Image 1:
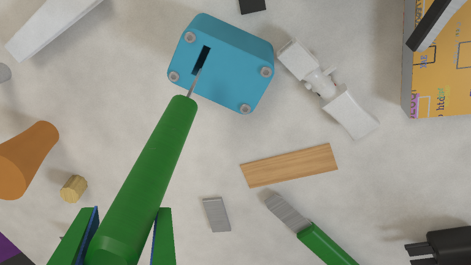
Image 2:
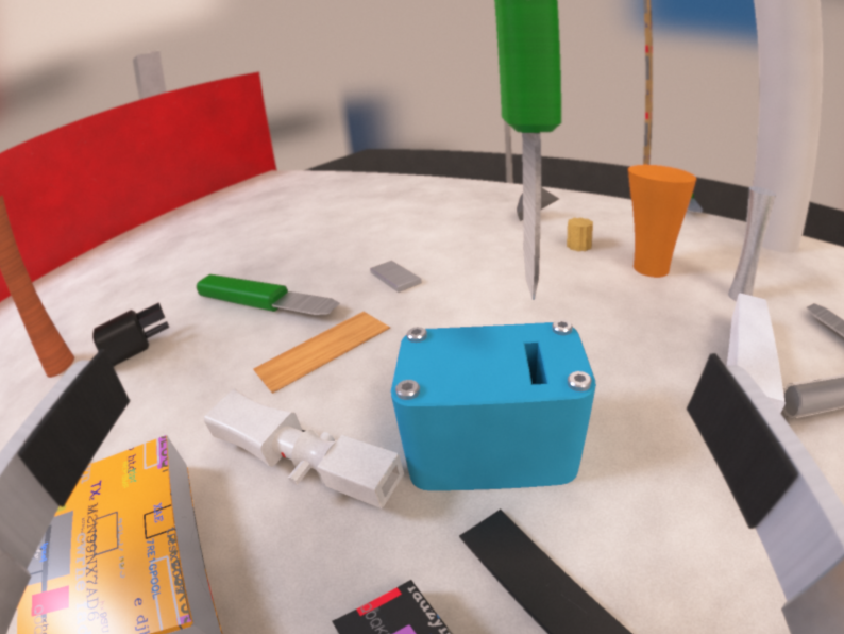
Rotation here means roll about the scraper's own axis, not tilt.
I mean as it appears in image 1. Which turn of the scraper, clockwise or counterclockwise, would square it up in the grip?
Counterclockwise
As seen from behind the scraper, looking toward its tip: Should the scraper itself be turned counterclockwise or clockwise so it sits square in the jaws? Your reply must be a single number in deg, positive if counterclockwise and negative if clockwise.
20
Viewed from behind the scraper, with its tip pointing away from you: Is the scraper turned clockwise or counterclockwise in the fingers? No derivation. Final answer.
Clockwise
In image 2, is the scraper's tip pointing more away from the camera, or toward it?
Away
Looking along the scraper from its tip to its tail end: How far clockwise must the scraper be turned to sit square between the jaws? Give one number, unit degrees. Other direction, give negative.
20
